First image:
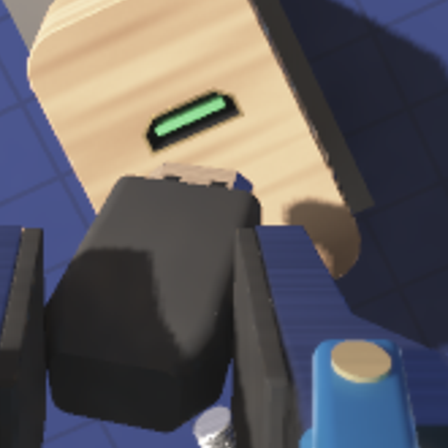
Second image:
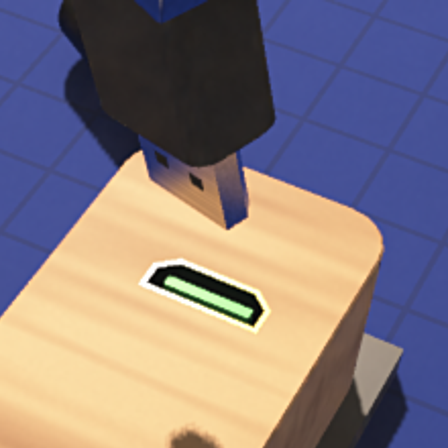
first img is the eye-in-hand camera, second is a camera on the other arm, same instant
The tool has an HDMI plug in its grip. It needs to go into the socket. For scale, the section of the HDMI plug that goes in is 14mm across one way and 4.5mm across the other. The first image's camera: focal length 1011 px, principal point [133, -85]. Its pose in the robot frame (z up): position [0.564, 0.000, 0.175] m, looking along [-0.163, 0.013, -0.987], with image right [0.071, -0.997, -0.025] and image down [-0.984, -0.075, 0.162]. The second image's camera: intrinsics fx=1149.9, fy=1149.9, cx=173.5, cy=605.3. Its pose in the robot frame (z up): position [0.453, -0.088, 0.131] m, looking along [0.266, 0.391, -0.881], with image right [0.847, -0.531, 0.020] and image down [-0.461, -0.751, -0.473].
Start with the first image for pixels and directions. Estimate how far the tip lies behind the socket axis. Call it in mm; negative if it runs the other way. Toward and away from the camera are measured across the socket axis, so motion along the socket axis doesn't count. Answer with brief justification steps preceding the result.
The first image: tip at [202, 180], socket at [189, 119]
The second image: tip at [204, 195], socket at [208, 291]
Let g be the gap along the axis, d the offset away from the first image's camera, and s the offset to the right in the first image
s ≈ 0.9 mm
In the first image it looks 8.1 mm out along the axis: 0.35 g + 0.94 d - 0.01 s = 8.1
In the second image it looks 9.7 mm out along the axis: 0.69 g - 0.52 d - 0.51 s = 9.7
Solving: g = 16.6 mm, d = 2.5 mm
Answer: 2.5
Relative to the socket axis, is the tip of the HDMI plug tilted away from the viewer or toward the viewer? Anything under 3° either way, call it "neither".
toward
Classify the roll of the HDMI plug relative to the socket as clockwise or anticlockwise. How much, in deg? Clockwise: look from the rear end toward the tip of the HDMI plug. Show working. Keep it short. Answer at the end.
Across its tip, its midline runs from [151, 173] to [253, 187]
Matched to the socket, that would run from [156, 194] to [248, 165]
So it's rolled about 26° clockwise
Answer: 26° clockwise
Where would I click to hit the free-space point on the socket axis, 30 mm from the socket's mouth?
[197, 208]
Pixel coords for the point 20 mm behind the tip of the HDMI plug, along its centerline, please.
[166, 266]
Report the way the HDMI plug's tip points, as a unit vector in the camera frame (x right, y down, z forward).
[0.27, -0.26, 0.93]
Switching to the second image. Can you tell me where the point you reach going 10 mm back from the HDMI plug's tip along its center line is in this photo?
[184, 107]
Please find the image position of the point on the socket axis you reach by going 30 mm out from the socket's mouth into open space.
[223, 66]
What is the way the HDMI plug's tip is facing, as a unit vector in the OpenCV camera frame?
[0.21, 0.58, 0.79]
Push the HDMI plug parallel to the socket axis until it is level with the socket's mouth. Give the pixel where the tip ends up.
[198, 306]
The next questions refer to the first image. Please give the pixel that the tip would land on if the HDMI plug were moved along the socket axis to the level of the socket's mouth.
[197, 134]
